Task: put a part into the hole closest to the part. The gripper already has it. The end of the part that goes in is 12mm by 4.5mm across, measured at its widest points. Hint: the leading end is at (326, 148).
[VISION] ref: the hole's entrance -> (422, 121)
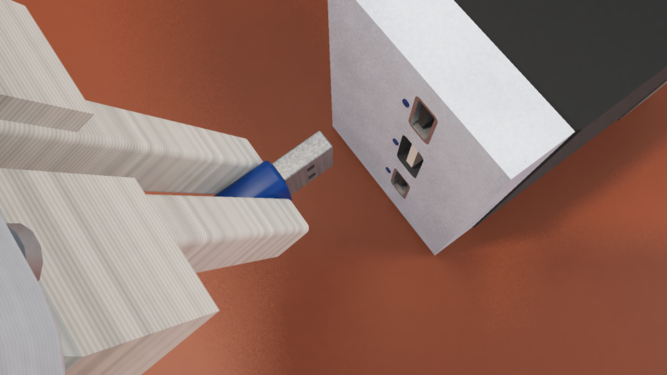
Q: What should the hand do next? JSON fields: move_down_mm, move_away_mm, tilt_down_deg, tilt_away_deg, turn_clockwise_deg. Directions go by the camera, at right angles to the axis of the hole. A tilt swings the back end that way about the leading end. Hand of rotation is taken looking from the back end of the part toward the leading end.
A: {"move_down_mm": 6.8, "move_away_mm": -3.3, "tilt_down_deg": -1, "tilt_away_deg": 0, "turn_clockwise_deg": 0}
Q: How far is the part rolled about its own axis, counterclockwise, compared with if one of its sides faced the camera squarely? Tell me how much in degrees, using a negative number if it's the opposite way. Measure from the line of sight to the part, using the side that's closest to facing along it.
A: 17.1
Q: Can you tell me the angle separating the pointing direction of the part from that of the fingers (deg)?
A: 66.6°
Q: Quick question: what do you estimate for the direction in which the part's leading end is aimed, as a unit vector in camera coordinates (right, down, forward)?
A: [0.80, -0.58, 0.16]
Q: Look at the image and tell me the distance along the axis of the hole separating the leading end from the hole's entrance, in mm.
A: 19 mm
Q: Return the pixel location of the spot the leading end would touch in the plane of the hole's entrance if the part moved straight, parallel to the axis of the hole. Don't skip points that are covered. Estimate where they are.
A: (399, 98)
